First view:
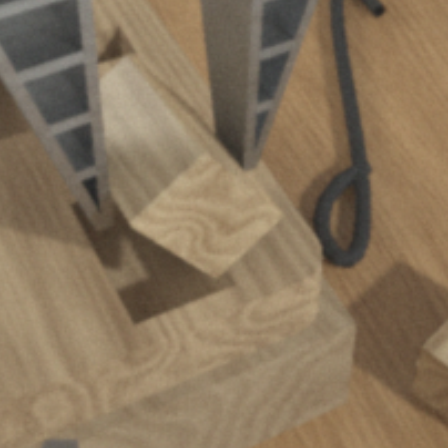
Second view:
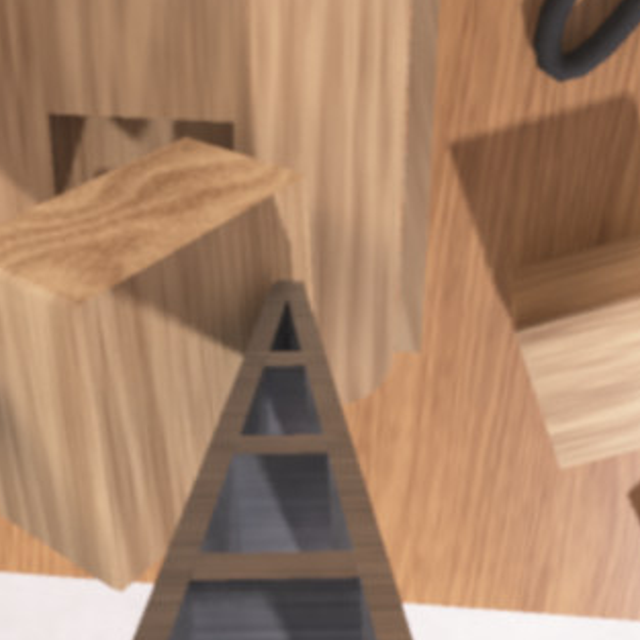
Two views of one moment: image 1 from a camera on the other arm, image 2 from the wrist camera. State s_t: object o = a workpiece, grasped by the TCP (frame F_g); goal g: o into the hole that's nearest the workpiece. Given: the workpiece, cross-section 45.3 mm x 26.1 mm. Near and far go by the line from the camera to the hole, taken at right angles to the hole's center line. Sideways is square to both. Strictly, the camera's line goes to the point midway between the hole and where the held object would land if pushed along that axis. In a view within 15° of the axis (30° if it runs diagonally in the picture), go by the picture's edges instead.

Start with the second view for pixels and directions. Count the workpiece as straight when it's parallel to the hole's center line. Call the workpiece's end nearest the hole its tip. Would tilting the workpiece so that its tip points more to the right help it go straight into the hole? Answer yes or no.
no
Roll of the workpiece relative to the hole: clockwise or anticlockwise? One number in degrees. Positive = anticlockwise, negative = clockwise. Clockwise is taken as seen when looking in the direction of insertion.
3
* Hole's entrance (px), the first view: (150, 243)
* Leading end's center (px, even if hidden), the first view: (212, 197)
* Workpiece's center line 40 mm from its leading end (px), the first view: (135, 139)
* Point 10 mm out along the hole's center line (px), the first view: (148, 220)
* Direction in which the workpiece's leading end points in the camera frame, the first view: [0.42, 0.38, 0.82]
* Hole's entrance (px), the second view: (148, 248)
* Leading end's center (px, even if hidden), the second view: (256, 275)
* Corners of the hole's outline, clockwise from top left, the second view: (48, 113), (233, 122), (238, 369), (69, 363)
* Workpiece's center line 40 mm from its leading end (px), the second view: (51, 411)
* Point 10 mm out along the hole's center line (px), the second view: (131, 279)
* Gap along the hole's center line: 9 mm
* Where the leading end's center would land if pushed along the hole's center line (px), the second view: (265, 248)
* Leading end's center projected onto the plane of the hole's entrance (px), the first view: (213, 217)
